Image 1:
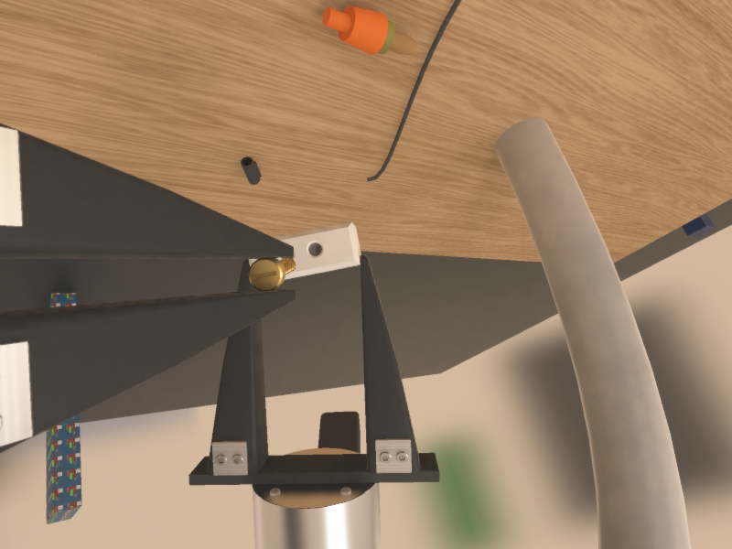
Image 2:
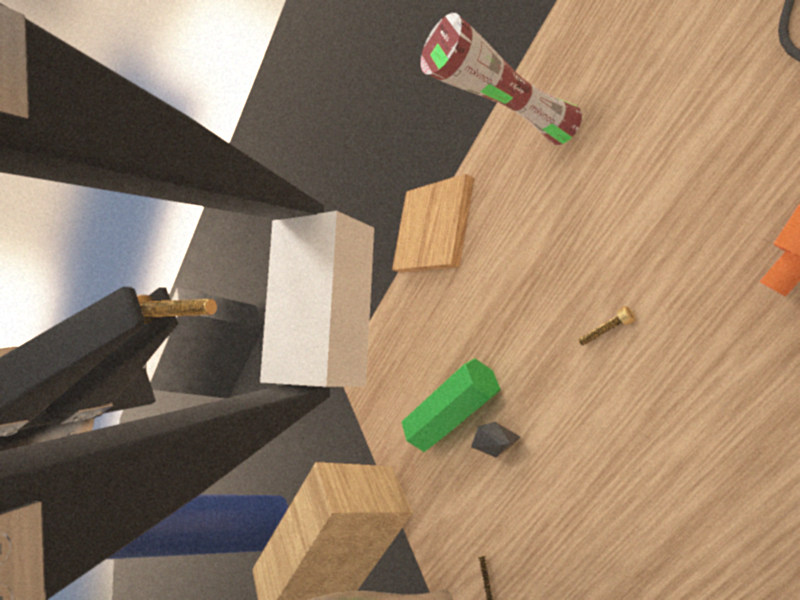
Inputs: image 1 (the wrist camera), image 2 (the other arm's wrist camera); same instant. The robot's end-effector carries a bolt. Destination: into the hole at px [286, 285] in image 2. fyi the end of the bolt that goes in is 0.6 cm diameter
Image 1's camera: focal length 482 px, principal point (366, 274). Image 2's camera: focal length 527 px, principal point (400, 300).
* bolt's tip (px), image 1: (289, 264)
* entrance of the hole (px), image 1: (314, 249)
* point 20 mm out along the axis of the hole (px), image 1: (307, 247)
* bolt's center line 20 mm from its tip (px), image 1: (278, 269)
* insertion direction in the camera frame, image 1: [0.05, -0.01, 1.00]
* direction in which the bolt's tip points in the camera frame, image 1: [0.04, -0.10, 0.99]
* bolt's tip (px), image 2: (211, 306)
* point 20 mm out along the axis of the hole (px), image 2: (245, 288)
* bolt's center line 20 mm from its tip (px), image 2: (171, 308)
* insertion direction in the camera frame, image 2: [0.86, -0.03, -0.51]
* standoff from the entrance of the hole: 30 mm
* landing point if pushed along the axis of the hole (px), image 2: (271, 304)
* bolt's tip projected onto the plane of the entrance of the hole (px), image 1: (302, 265)
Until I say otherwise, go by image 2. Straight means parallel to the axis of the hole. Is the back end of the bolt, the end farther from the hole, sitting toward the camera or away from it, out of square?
Toward the camera
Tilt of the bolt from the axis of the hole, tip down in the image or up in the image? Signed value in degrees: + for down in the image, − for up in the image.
0.3
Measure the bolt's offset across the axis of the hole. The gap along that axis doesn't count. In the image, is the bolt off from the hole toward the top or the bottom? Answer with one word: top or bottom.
bottom
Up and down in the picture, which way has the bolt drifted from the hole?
Down
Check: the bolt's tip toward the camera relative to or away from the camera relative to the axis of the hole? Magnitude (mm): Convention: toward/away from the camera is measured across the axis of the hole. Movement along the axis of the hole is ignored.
8 mm toward
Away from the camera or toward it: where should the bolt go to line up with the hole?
Away from it
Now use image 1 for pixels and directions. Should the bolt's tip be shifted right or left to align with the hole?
right
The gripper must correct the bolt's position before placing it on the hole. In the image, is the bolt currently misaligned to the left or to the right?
To the left
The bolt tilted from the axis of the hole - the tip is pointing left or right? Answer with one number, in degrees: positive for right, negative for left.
-0.4
